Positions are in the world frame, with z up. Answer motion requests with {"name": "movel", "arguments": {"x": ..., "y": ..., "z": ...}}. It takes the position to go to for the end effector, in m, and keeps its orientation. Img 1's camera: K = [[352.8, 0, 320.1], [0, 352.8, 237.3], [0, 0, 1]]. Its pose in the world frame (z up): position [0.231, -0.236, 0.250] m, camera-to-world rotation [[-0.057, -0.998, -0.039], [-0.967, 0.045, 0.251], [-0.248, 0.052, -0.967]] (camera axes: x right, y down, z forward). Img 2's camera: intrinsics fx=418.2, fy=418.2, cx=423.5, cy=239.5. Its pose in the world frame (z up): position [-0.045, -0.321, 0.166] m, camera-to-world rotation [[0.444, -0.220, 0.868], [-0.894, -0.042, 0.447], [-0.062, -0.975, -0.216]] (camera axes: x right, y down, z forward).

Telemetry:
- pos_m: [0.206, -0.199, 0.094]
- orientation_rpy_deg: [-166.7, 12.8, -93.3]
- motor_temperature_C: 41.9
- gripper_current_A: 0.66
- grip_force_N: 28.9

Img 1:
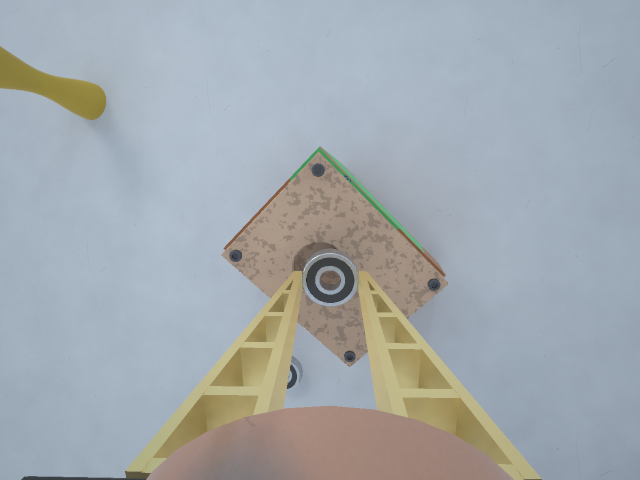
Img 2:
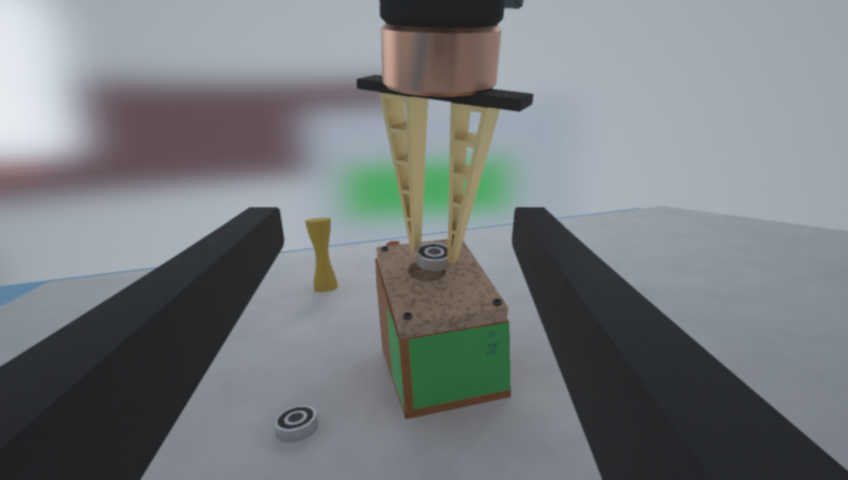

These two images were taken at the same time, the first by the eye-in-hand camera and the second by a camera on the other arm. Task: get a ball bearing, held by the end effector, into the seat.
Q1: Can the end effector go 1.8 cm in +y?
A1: {"name": "movel", "arguments": {"x": 0.206, "y": -0.181, "z": 0.094}}
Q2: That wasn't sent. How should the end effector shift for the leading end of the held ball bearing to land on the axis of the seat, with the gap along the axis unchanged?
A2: {"name": "movel", "arguments": {"x": 0.206, "y": -0.194, "z": 0.095}}
